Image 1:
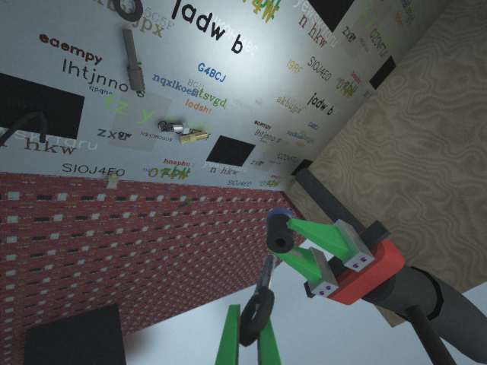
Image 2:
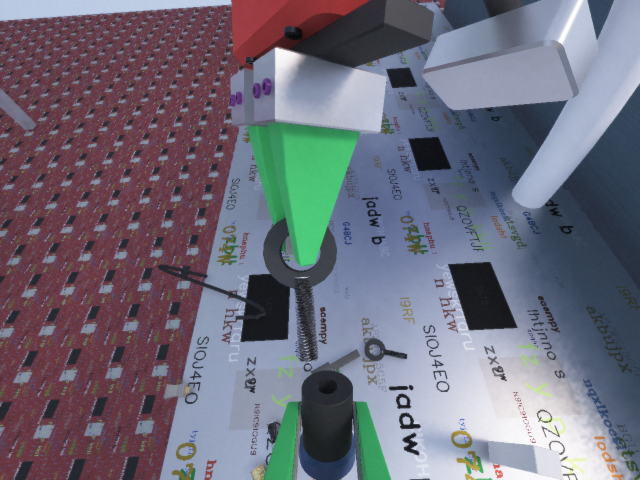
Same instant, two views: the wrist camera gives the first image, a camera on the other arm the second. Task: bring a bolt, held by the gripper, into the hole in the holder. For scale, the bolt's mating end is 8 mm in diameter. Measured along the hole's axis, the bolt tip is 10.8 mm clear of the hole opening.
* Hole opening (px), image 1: (280, 243)

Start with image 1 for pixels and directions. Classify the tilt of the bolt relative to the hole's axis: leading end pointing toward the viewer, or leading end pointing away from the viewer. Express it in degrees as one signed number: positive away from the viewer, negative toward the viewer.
1
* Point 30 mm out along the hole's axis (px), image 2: (327, 316)
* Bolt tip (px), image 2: (308, 358)
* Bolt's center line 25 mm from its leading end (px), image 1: (263, 286)
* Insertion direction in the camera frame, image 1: [0.14, -0.39, 0.91]
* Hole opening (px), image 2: (327, 386)
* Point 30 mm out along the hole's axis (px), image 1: (280, 275)
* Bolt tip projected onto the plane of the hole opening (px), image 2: (309, 382)
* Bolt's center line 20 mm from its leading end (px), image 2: (305, 309)
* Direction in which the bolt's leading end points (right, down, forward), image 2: [0.07, 1.00, 0.04]

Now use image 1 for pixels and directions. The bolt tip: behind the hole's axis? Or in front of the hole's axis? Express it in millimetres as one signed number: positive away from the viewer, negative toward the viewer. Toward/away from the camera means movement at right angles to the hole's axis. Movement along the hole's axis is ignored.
5

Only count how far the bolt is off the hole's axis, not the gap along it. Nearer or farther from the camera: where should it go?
nearer
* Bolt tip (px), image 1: (271, 258)
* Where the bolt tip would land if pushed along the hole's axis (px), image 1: (271, 247)

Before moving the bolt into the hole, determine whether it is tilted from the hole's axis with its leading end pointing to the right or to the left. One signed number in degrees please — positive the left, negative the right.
-9

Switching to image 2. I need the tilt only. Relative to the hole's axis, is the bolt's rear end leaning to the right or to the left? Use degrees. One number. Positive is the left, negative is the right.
4

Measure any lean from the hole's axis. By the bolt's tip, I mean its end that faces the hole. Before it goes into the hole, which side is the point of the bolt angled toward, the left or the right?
It's angled toward the right.
